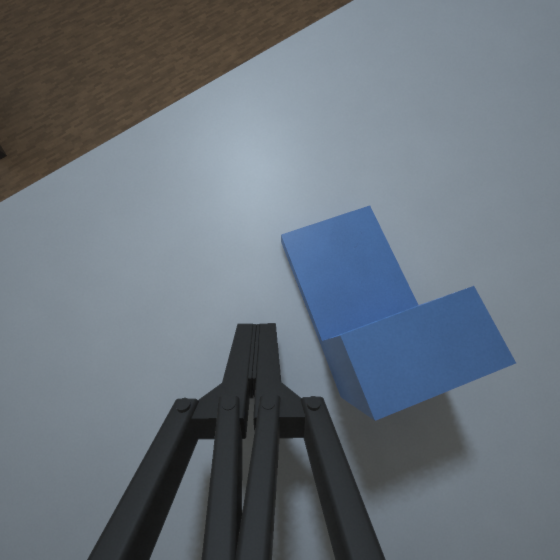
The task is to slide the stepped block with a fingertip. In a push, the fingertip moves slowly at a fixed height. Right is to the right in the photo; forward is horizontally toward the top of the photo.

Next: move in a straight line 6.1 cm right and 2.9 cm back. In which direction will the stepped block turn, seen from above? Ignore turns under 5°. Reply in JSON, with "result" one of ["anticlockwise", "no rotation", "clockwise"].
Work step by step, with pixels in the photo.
The push goes from [257, 333] to [390, 398].
In the photo, it goes mostly right.
The center of mass is at [380, 324]. Projected to the push's height, it's at [370, 327].
The push's line passes below the center of mass.
Pushing right, below the center of mass, turns it counterclockwise.
Answer: {"result": "anticlockwise"}

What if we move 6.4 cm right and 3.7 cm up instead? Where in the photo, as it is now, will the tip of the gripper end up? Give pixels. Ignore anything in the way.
[430, 326]

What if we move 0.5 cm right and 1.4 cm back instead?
[267, 364]
